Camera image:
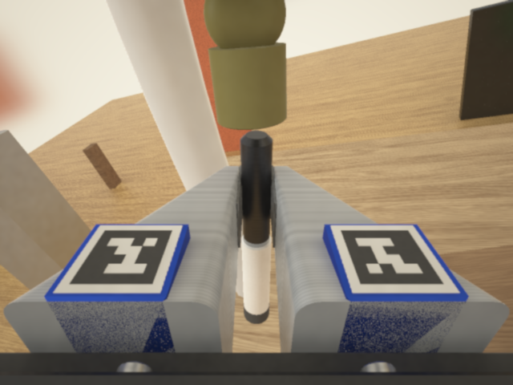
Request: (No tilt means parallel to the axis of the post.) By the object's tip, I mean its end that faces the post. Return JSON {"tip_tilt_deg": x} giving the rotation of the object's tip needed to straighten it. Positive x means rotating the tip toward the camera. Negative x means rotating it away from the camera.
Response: {"tip_tilt_deg": -4}

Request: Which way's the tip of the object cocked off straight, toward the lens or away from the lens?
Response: Toward

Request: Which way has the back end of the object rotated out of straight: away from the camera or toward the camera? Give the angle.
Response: Away from the camera, 4°

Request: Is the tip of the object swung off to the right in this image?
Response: Yes.

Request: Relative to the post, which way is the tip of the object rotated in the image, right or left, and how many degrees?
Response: Right, 4 degrees

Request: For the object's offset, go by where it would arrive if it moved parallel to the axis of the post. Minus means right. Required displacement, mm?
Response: -1.1 mm

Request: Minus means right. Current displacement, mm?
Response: 1.1 mm

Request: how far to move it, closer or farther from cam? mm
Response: farther, 12.7 mm

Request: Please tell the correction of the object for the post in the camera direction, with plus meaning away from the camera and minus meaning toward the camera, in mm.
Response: +12.7 mm
